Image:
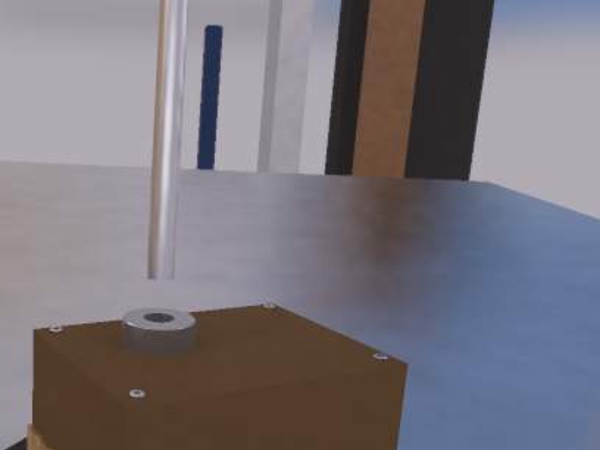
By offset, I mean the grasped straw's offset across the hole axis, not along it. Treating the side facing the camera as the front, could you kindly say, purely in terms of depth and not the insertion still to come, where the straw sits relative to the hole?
Behind it
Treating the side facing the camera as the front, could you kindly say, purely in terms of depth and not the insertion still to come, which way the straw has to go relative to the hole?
Toward the front
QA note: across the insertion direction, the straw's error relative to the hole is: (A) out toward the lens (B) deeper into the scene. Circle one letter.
B
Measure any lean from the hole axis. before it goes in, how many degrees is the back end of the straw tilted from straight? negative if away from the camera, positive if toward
-7°
